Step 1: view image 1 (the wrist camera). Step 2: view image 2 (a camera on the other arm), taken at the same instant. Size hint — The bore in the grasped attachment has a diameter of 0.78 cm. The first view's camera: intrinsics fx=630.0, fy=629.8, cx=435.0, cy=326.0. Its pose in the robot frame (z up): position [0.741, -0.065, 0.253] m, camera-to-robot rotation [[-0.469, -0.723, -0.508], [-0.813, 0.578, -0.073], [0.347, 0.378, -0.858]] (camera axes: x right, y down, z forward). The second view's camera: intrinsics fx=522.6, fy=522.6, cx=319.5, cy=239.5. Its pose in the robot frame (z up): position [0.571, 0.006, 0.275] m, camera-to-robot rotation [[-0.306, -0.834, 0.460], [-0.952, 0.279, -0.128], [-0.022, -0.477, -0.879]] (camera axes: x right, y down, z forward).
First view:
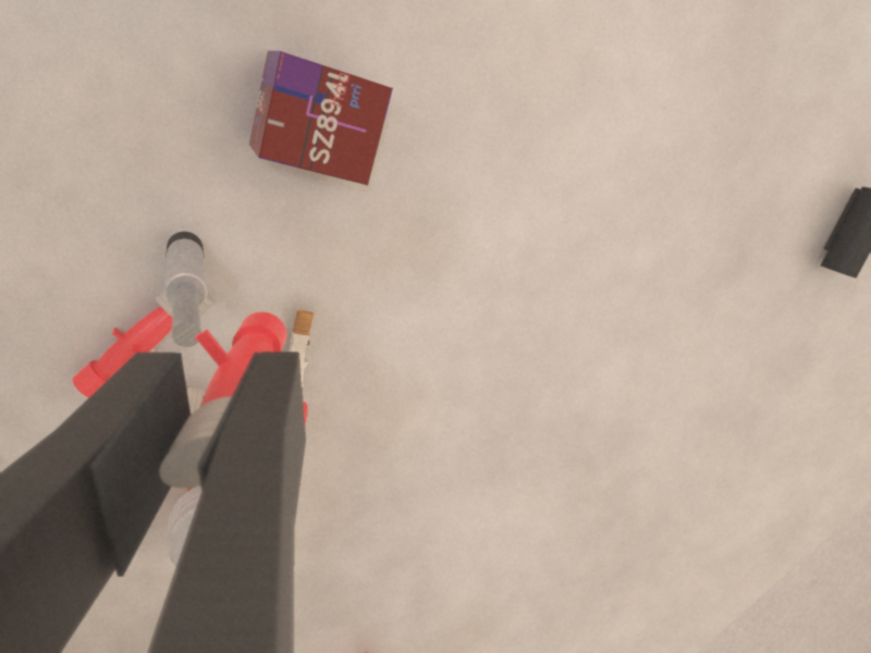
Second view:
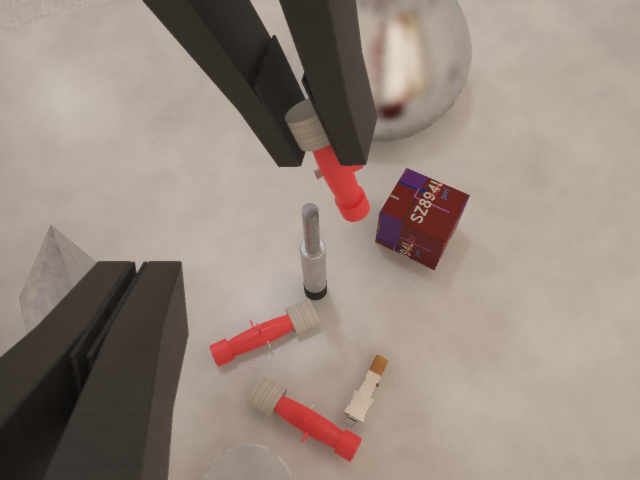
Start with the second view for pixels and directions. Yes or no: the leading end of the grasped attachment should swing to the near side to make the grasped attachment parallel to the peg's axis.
No
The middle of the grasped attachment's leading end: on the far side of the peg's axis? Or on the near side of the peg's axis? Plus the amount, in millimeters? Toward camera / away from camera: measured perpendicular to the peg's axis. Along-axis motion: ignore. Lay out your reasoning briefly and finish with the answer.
The second view: leading end at (355,209), peg at (309,210)
The first view: leading end at (263,332), peg at (186,334)
Let g be the gap along the axis, d the offset away from the second view's camera, and s the offset to the right in the second view
s ≈ 19.1 mm
In the second view it looks -1.1 mm out along the axis: 0.53 g + 0.85 d - 0.07 s = -1.1
In the first view it looks -0.2 mm out along the axis: 0.39 g - 0.87 d - 0.3 s = -0.2
Solving: g = 6.2 mm, d = -3.6 mm
Answer: Near side, 3.6 mm
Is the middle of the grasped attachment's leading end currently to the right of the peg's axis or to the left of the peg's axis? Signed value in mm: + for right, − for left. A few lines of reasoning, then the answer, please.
Leading end at (355,209), peg at (309,210)
Gap along the axis ≈ 6.2 mm
Pushed straight on, it lands at (355,217)
Its miss has a component of 45.2 px right
Scale that way ≈ 2.36 px/mm
Offset = 45.2 / 2.36 = 19.2 mm
Answer: +19.2
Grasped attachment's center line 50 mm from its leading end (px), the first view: (211,437)
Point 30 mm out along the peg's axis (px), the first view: (187,386)
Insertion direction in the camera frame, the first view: [-0.35, -0.38, 0.86]
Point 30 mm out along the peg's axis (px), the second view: (306,168)
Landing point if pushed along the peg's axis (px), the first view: (261,323)
